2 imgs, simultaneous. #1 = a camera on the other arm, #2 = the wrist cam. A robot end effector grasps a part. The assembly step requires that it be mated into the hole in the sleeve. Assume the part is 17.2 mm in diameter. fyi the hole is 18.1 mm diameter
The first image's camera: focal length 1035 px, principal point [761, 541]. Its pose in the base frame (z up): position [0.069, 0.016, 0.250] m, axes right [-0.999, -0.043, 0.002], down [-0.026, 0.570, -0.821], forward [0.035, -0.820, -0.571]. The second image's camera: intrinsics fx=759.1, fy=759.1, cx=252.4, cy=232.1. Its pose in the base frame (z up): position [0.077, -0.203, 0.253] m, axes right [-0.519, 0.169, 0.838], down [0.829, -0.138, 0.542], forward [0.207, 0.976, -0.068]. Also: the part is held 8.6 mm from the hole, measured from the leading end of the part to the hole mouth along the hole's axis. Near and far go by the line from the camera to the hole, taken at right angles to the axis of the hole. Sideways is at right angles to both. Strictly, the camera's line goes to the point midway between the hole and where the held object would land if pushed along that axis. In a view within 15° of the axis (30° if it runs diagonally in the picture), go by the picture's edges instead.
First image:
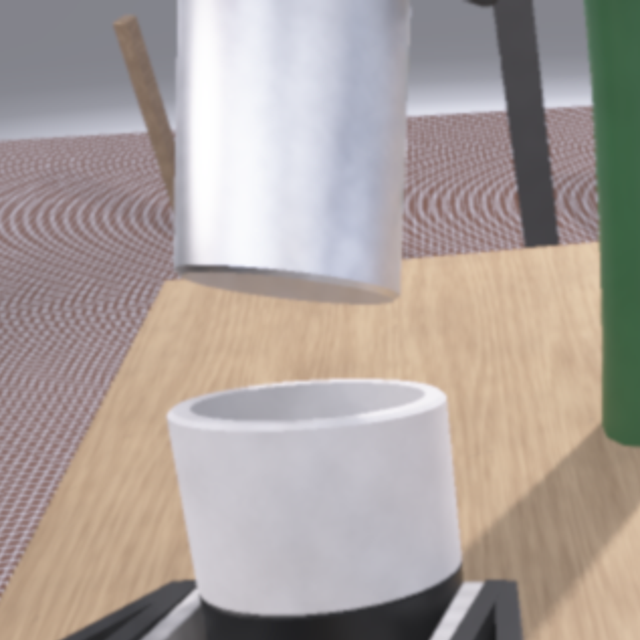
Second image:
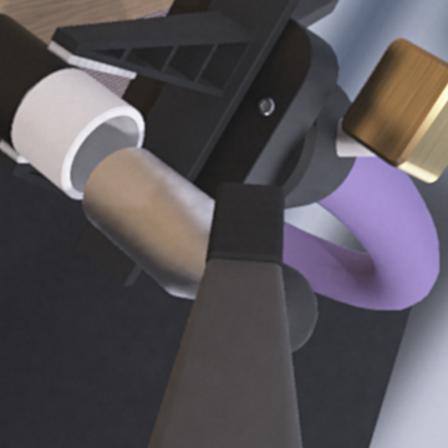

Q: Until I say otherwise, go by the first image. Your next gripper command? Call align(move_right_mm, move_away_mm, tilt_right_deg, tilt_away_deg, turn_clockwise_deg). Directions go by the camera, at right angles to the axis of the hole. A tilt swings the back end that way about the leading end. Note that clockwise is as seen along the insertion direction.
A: align(0.4, -4.1, -9, -10, 0)
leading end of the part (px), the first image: [291, 289]
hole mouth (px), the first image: [312, 399]
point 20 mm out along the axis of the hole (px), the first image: [277, 142]
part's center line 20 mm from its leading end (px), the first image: [298, 43]
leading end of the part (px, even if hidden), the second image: [120, 187]
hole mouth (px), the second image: [105, 155]
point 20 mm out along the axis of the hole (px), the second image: [178, 212]
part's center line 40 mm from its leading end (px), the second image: [262, 304]
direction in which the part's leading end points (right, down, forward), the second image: [-0.66, -0.50, 0.55]
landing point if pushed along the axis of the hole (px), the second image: [89, 162]
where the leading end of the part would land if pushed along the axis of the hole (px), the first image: [305, 392]

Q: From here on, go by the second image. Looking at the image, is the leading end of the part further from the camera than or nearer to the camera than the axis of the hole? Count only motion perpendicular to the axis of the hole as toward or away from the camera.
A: nearer

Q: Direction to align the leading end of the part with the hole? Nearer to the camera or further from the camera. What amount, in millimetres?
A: further, 2.7 mm
